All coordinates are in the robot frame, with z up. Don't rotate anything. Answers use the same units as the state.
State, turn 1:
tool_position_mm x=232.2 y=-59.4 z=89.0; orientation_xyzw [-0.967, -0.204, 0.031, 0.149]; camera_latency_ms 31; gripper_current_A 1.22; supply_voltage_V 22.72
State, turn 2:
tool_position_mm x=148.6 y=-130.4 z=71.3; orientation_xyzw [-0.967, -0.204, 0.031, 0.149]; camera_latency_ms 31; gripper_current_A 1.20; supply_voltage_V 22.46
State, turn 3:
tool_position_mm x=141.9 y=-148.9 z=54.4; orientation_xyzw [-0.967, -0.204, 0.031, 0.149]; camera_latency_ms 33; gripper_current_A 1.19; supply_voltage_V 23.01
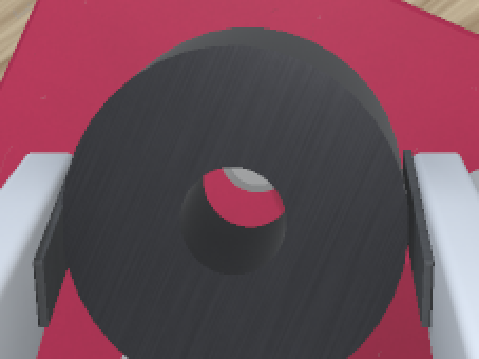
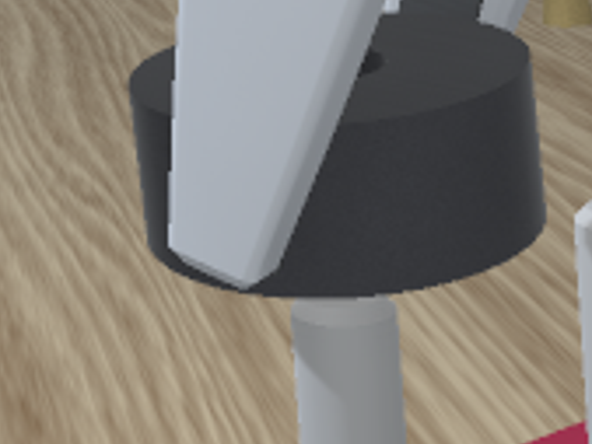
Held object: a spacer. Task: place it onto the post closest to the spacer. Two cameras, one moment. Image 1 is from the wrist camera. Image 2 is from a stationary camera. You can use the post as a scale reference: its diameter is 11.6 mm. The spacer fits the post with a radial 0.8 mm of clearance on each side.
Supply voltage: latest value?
23.01 V
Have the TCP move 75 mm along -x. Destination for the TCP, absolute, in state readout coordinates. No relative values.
x=66.9 y=-148.9 z=54.4
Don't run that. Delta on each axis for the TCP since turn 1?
x=-90.3 y=-89.5 z=-34.6
